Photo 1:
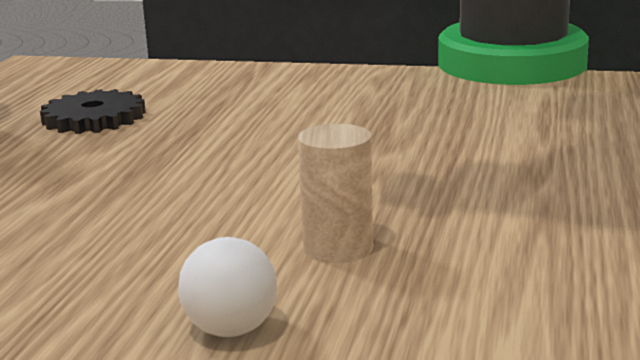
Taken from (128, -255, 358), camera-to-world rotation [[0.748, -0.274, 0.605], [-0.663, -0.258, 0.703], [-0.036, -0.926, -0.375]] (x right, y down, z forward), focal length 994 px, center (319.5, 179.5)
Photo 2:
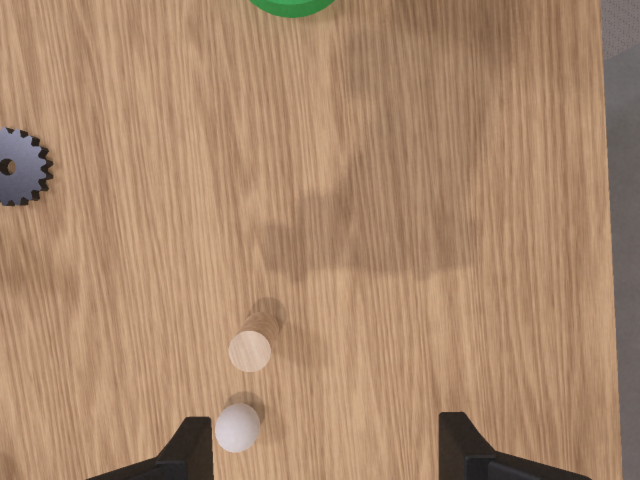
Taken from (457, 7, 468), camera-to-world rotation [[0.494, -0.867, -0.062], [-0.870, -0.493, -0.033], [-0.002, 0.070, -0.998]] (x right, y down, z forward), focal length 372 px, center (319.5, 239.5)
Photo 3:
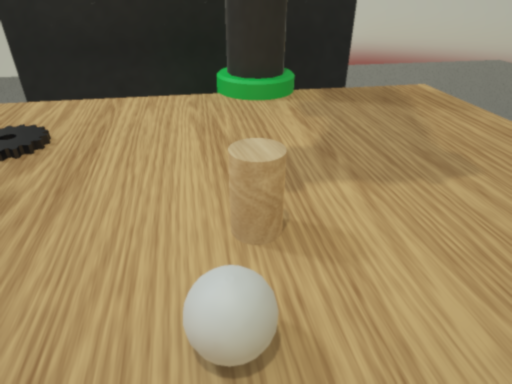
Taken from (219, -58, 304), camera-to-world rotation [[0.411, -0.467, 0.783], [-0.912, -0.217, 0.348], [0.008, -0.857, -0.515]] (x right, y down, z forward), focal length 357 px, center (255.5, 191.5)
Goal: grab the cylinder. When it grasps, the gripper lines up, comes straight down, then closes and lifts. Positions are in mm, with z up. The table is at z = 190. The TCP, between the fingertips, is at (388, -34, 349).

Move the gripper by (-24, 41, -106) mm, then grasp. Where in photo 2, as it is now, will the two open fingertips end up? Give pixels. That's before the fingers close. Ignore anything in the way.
(185, 345) and (306, 342)

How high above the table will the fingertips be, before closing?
52 mm

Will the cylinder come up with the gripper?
No

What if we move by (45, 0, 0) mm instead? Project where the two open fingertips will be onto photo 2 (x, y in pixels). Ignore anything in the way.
(278, 340) and (508, 335)

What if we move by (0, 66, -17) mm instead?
(69, 340) and (270, 336)

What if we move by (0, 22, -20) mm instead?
(179, 393) and (373, 390)
